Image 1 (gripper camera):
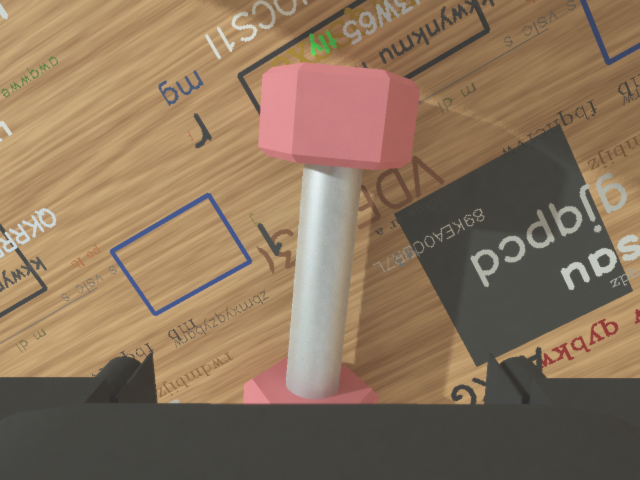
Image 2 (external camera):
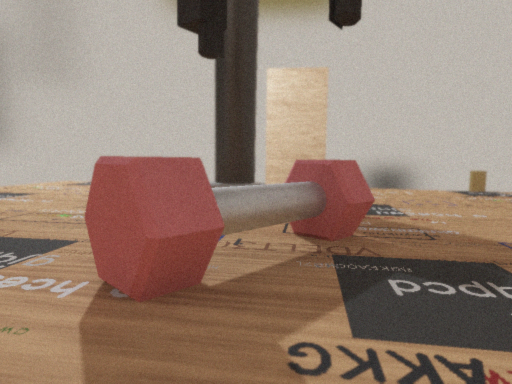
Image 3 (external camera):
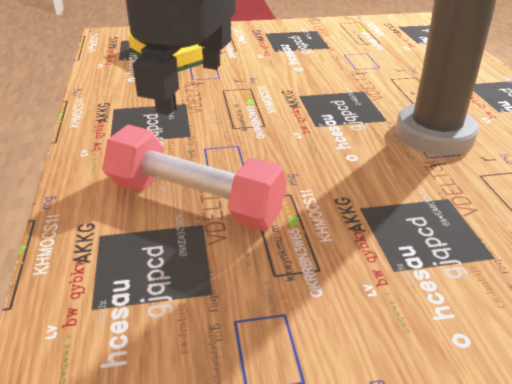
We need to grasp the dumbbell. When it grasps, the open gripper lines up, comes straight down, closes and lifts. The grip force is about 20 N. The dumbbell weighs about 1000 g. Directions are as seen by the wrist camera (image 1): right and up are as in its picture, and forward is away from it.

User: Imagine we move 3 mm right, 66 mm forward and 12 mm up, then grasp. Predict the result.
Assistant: The fingers miss it, and close on air.

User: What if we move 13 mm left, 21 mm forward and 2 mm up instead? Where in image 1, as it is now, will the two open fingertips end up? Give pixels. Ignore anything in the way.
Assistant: [136, 349] and [413, 349]

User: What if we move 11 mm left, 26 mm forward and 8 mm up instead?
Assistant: [150, 326] and [417, 326]
